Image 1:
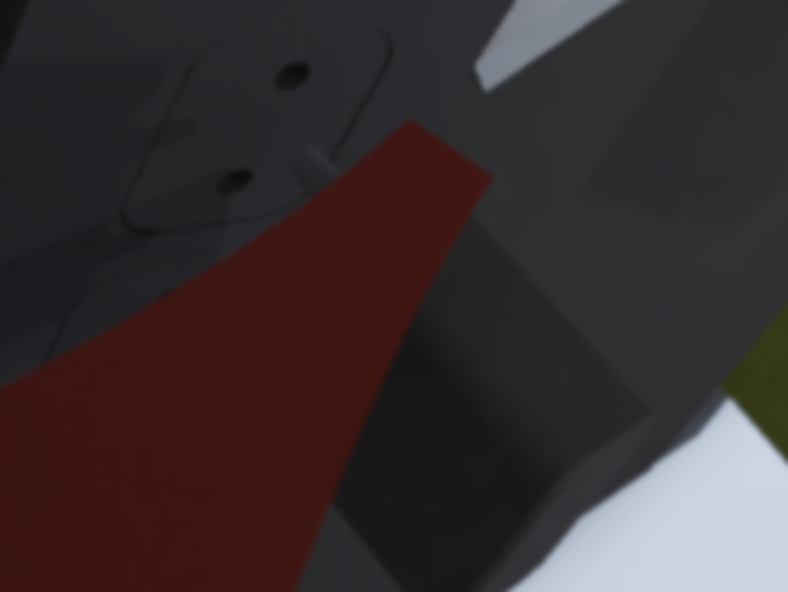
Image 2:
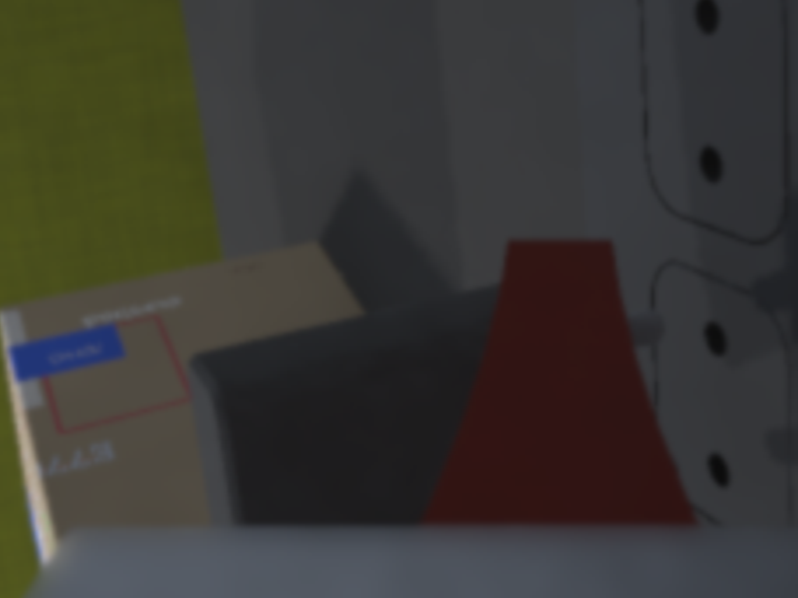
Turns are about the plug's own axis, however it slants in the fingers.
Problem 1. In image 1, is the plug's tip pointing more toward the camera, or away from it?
away
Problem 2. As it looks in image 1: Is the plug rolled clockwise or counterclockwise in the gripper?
counterclockwise
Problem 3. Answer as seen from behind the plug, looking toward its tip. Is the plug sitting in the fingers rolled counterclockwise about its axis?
yes
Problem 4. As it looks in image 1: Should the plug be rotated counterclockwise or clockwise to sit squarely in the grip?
clockwise
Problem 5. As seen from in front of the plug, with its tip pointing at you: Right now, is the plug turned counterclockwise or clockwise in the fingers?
clockwise
